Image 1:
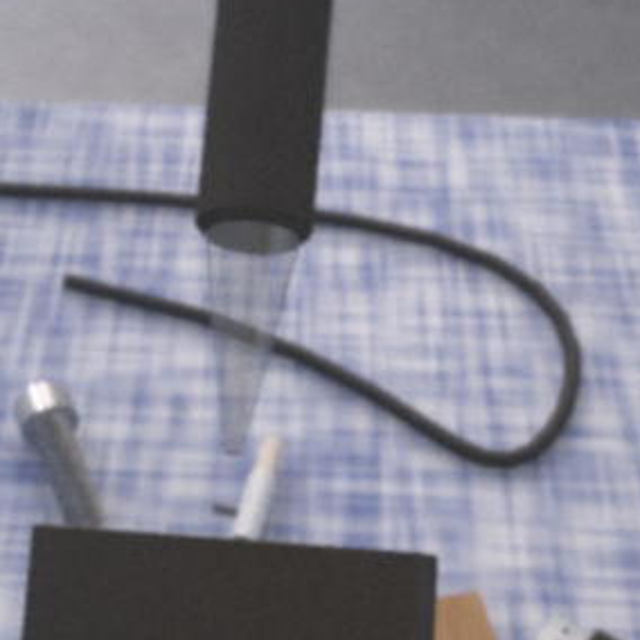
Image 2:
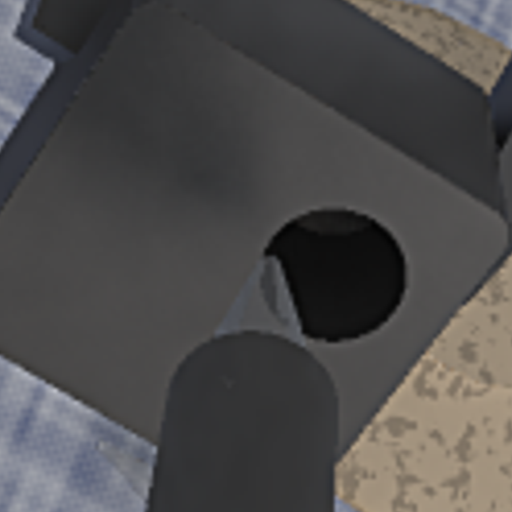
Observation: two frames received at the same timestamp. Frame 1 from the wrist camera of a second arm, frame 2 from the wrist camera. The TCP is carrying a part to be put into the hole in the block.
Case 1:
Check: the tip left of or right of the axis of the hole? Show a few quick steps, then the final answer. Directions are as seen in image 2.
Tip at [268, 267], hole at [333, 276]
Gap along the axis ≈ 8.7 mm
Pushed straight in, it lands at [271, 219]
Its miss has a component of 63.4 px left
Scale that way ≈ 12.78 px/mm
Offset = 63.4 / 12.78 = 5.0 mm
Answer: Left
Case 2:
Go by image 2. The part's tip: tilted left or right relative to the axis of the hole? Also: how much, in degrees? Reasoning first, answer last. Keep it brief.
Tip at [268, 267]
30 mm back along its center line: [245, 471]
If it were straight, that would be at [253, 473]
The difference has a component of 8.7 px left
At about 16.01 px/mm, that's 8.7 / 16.01 = 0.5 mm
Its rear end leans asin(0.5 / 30) = 1° that way, so its tip points right
Answer: 1° right
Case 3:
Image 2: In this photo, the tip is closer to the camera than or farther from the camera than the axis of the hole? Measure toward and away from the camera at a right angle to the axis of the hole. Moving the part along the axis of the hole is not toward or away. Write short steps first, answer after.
Image 2: tip at [268, 267], hole at [333, 276]
Image 1: tip at [232, 453], hole at [153, 543]
Let g be the gap along the axis, d the offset away from image 2's camera, and s the offset to the right in image 2
s ≈ -5.0 mm
In image 2 it looks -0.6 mm out along the axis: 0.43 g + 0.9 d + 0.03 s = -0.6
In image 1 it looks 8.8 mm out along the axis: 1.0 g - 0.07 d + 0.04 s = 8.8
Solving: g = 8.7 mm, d = -4.6 mm
Answer: Closer
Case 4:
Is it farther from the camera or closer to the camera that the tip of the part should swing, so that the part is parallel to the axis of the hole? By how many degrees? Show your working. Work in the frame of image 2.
If it were straight, the part would be seen about 25° from end-on
It's seen about 25° from end-on
Its rear end leans 25 - 25 = 0°
Answer: 0°
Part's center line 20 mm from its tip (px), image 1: [252, 246]
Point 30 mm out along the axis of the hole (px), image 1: [179, 231]
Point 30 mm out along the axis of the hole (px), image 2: [330, 469]
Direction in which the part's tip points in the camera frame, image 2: [0.07, -0.44, 0.90]
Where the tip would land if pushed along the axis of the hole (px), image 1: [225, 547]
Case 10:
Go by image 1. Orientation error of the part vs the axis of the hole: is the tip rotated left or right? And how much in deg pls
1° left
